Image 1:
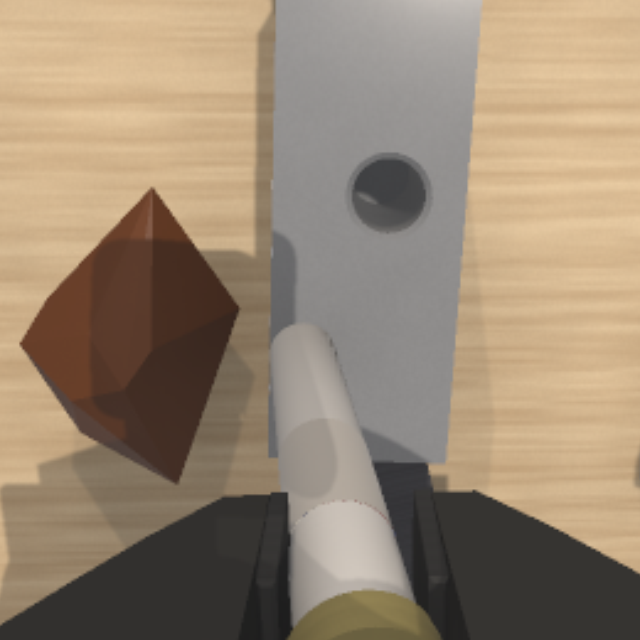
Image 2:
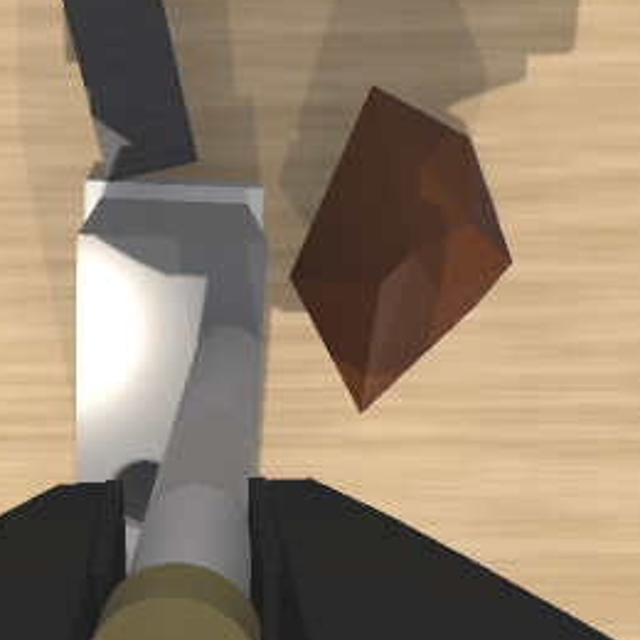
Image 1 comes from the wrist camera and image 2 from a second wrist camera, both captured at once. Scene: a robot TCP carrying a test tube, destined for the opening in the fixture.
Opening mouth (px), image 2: (145, 494)
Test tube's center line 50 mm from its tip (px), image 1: (326, 476)
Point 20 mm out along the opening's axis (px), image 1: (395, 212)
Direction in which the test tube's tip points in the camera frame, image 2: [0.08, -0.28, 0.96]
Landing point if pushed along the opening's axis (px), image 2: (228, 354)
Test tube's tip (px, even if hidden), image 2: (228, 355)
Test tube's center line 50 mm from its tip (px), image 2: (208, 466)
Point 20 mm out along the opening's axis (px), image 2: (141, 548)
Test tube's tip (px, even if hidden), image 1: (302, 353)
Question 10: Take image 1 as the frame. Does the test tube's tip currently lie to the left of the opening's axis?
Yes
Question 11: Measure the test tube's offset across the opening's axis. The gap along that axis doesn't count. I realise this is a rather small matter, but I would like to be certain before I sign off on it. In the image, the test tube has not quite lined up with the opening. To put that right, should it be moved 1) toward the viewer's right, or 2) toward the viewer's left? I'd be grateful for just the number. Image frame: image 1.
1
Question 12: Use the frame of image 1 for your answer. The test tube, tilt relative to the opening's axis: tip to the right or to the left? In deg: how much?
Left, 5°
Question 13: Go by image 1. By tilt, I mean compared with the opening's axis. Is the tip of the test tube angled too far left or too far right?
Too far left
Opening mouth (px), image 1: (389, 196)
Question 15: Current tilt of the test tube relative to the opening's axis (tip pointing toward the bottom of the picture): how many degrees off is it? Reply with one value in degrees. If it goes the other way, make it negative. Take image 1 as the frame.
-1
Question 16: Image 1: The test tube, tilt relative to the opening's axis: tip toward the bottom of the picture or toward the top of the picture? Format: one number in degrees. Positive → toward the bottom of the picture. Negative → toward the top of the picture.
-1
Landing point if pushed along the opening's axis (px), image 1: (302, 352)
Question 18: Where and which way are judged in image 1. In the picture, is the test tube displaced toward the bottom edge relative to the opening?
Yes
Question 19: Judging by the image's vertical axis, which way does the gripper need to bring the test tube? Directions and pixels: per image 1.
Up
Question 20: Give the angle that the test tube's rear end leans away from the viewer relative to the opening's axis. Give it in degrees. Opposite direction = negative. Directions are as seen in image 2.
-1
